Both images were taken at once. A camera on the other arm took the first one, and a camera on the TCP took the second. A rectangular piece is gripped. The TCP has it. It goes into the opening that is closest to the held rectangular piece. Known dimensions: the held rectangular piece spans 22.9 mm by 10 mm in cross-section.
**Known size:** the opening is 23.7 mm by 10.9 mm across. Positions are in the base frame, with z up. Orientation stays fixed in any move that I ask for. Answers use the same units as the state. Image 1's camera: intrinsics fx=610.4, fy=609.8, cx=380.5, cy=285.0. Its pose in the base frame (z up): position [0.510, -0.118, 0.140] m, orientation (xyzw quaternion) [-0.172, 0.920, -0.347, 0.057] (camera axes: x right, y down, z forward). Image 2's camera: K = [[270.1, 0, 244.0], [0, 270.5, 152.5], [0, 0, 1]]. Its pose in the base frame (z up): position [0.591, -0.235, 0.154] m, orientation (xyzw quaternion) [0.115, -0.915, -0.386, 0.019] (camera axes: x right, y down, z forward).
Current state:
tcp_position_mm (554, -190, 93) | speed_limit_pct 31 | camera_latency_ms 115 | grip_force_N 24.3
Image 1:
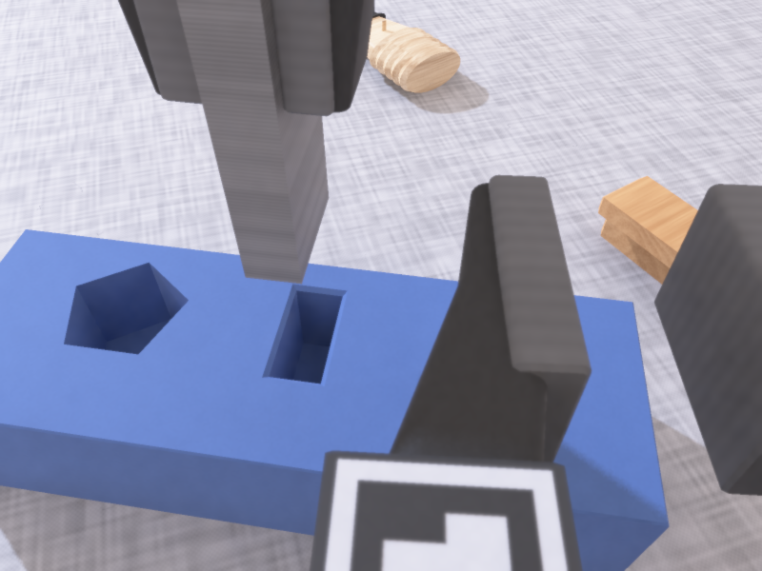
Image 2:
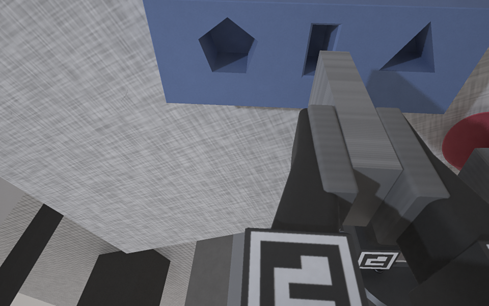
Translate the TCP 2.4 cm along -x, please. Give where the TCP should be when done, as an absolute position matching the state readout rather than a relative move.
(530, -190, 93)
